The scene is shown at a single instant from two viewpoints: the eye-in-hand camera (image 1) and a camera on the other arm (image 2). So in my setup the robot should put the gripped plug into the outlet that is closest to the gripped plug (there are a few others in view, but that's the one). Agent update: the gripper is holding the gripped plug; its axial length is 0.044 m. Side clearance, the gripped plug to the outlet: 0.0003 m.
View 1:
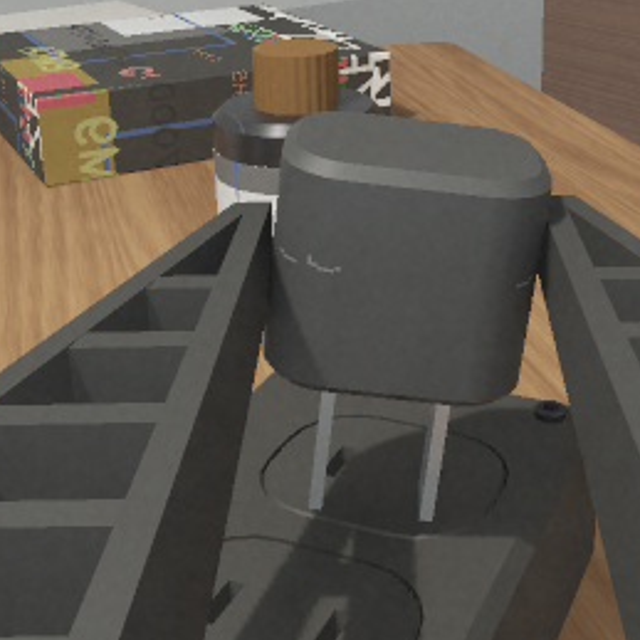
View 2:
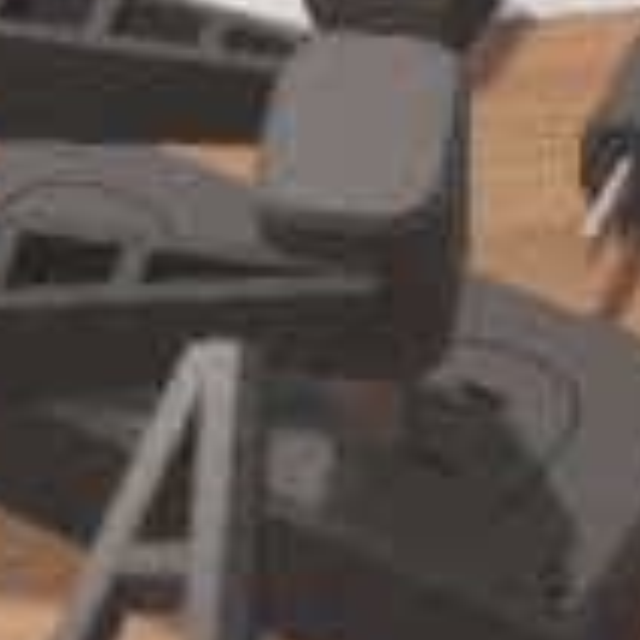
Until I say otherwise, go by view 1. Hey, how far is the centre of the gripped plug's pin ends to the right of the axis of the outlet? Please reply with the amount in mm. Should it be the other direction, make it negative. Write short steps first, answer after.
Lower end at [370, 500], outlet at [384, 471]
Gap along the axis ≈ 2.1 mm
Pushed straight in, it lands at [371, 516]
Its miss has a component of 14.3 px to the left
Scale that way ≈ 8.28 px/mm
Offset = 14.3 / 8.28 = 1.7 mm
Answer: -1.7

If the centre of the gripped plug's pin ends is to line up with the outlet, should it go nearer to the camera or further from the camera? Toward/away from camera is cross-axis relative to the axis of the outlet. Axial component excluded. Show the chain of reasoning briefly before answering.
View 1: lower end at [370, 500], outlet at [384, 471]
View 2: lower end at [379, 396], outlet at [457, 426]
Let g be the gap along the axis, d the offset away from view 1's camera, and s the offset to the right in view 1
s ≈ -1.7 mm
In view 1 it looks -3.3 mm out along the axis: 0.84 g + 0.54 d = -3.3
In view 2 it looks -9.2 mm across the axis (right is positive): 1.0 d - 0.07 s = -9.2
Solving: g = 2.1 mm, d = -9.3 mm
Answer: further

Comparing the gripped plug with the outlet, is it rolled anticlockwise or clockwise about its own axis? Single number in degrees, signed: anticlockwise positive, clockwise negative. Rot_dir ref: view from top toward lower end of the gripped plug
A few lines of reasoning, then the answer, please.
Across its lower end, its midline runs from [310, 494] to [431, 507]
Matched to the outlet, that would run from [316, 481] to [426, 521]
So it's rolled about 23° anticlockwise
Answer: 23

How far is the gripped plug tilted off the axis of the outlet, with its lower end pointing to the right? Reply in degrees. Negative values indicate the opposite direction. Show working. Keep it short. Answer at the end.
Lower end at [370, 500]
30 mm back along its center line: [402, 267]
If it were straight, that would be at [364, 262]
The difference has a component of 37.1 px to the right
At about 9.2 px/mm, that's 37.1 / 9.2 = 4.0 mm
Its top leans asin(4.0 / 30) = 8° that way, so its lower end points to the left
Answer: -8

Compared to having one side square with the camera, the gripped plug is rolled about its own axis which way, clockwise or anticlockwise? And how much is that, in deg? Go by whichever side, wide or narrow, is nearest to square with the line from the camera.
3° anticlockwise

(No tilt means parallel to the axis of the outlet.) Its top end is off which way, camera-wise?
Toward the camera.

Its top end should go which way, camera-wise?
Away from the camera.
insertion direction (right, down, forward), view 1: [0.02, 0.96, 0.29]
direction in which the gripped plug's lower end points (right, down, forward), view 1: [-0.12, 0.94, 0.32]
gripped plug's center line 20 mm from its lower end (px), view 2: [372, 281]
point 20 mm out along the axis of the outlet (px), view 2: [462, 296]
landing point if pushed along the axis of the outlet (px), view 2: [379, 409]

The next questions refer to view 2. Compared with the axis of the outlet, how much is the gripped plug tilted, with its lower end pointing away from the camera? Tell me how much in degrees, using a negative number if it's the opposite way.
8

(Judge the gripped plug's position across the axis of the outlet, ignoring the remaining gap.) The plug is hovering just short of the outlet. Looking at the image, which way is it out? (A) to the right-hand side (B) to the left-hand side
B

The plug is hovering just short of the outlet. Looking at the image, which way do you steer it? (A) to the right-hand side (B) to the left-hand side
A
